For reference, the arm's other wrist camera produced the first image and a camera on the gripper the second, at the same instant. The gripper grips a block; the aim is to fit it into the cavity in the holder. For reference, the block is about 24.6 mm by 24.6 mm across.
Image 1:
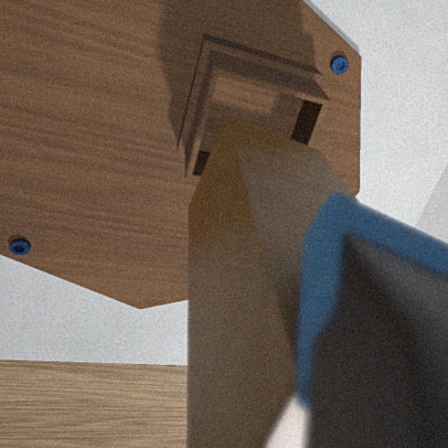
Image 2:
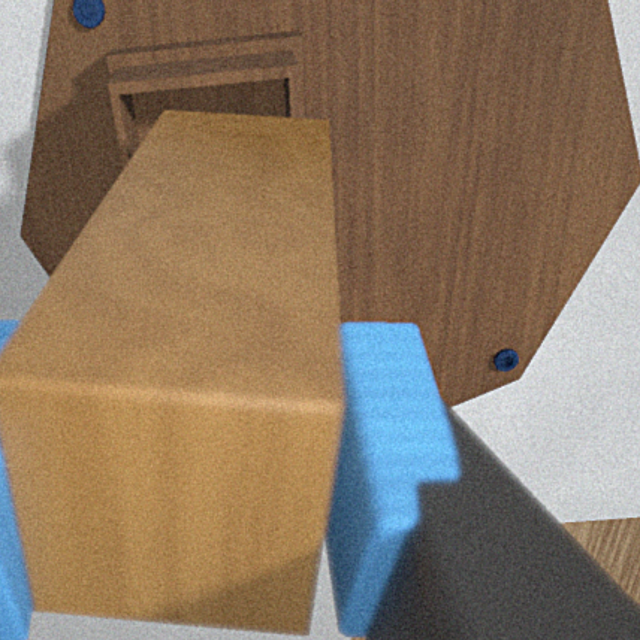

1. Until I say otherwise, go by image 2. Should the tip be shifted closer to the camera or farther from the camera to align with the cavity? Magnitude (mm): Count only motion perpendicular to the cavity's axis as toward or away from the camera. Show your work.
Image 2: tip at [243, 196], cavity at [212, 174]
Image 1: tip at [255, 177], cavity at [257, 139]
Let g be the gap along the axis, d the offset away from image 2's camera, and s the offset to the right in image 2
s ≈ 5.1 mm
In image 2 it looks 2.9 mm out along the axis: 0.26 g + 0.96 d - 0.07 s = 2.9
In image 1 it looks 8.6 mm out along the axis: 0.43 g - 0.57 d + 0.7 s = 8.6
Solving: g = 11.9 mm, d = 0.2 mm
Final answer: 0.2 mm closer
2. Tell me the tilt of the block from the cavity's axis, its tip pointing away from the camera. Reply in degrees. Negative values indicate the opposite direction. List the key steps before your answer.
Tip at [243, 196]
50 mm back along its center line: [205, 354]
If it were straight, that would be at [250, 340]
The difference has a component of 15.4 px farther from the camera
At about 8.49 px/mm, that's 15.4 / 8.49 = 1.8 mm
Its rear end leans asin(1.8 / 50) = 2° that way, so its tip points closer to the camera
Final answer: -2
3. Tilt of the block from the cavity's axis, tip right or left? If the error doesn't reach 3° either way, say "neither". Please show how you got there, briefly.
Tip at [243, 196]
50 mm back along its center line: [205, 354]
If it were straight, that would be at [250, 340]
The difference has a component of 44.4 px left
At about 9.54 px/mm, that's 44.4 / 9.54 = 4.7 mm
Its rear end leans asin(4.7 / 50) = 5° that way, so its tip points right
Final answer: Right
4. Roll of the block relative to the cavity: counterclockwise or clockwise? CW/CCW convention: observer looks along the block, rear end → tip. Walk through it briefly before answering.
Across its tip, its midline runs from [170, 191] to [316, 201]
Matched to the cavity, that would run from [171, 200] to [317, 191]
So it's rolled about 7° clockwise
Final answer: Clockwise
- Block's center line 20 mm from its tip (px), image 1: [267, 215]
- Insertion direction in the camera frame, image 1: [-0.24, -0.47, 0.85]
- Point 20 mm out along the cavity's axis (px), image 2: [210, 211]
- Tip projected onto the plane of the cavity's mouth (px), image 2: [242, 175]
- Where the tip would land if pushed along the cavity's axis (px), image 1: [249, 155]
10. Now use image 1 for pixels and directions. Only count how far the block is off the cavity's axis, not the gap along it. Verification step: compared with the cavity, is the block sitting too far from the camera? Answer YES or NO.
YES
